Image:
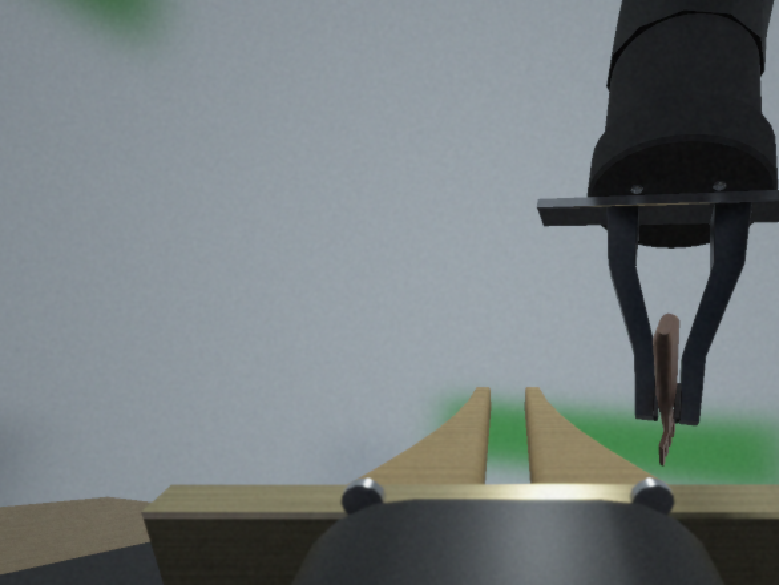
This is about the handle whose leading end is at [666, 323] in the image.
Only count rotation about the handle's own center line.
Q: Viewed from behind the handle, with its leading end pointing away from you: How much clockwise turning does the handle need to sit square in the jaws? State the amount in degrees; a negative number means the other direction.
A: 15
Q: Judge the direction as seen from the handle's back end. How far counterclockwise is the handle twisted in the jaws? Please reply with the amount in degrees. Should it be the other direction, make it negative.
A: 15
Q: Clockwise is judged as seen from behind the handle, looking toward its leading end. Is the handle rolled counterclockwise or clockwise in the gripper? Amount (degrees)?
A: 15° counterclockwise
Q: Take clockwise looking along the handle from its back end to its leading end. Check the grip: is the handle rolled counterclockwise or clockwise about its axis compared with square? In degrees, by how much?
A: 15° counterclockwise
